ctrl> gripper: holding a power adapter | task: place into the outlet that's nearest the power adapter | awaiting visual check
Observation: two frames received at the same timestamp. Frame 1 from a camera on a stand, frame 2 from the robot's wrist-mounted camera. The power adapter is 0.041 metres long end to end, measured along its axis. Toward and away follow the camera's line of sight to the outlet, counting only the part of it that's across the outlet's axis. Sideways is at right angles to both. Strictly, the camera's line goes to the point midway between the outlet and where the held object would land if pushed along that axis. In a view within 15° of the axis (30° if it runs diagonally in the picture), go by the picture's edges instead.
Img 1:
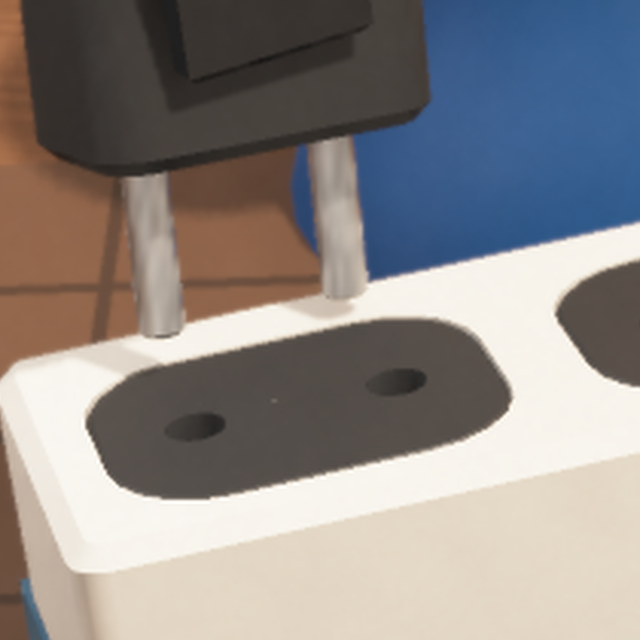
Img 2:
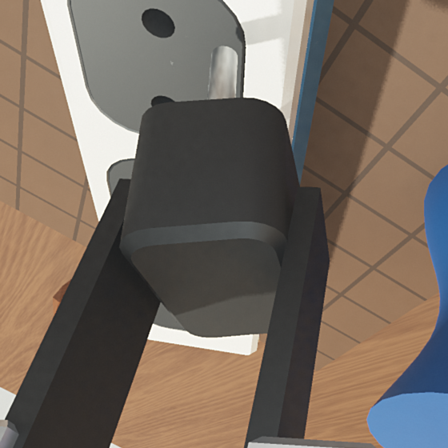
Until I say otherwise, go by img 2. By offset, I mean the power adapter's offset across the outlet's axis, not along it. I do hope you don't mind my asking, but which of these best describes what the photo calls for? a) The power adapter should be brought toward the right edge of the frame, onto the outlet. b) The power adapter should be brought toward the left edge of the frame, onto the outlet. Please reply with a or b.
b
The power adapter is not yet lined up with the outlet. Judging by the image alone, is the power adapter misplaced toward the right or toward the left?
Toward the right
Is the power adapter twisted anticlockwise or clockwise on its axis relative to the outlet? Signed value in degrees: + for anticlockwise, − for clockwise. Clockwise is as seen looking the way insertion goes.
14
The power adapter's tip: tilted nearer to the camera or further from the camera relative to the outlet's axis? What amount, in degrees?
1° nearer
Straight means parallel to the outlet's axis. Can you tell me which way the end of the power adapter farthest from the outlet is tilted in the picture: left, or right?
Right
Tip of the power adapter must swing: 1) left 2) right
2
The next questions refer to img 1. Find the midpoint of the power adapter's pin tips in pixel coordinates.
(254, 315)
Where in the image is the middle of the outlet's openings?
(296, 404)
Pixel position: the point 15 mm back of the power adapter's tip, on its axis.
(237, 158)
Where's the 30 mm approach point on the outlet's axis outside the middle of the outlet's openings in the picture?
(251, 99)
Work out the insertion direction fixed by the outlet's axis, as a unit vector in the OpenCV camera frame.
[0.15, 0.86, 0.49]
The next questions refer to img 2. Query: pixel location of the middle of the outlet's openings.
(162, 68)
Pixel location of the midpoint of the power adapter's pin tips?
(236, 94)
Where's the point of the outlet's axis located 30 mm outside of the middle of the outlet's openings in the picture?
(103, 186)
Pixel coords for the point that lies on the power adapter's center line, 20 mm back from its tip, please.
(232, 180)
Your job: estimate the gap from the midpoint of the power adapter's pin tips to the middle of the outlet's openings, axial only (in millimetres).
3.0
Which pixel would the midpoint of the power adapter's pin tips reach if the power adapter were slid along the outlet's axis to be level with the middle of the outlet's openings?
(240, 84)
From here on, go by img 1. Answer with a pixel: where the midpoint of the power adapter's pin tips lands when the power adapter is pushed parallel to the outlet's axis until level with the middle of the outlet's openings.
(259, 344)
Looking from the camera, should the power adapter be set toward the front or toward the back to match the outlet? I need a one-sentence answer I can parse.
It should be set toward the front.
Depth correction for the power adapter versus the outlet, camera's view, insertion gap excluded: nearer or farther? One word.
nearer
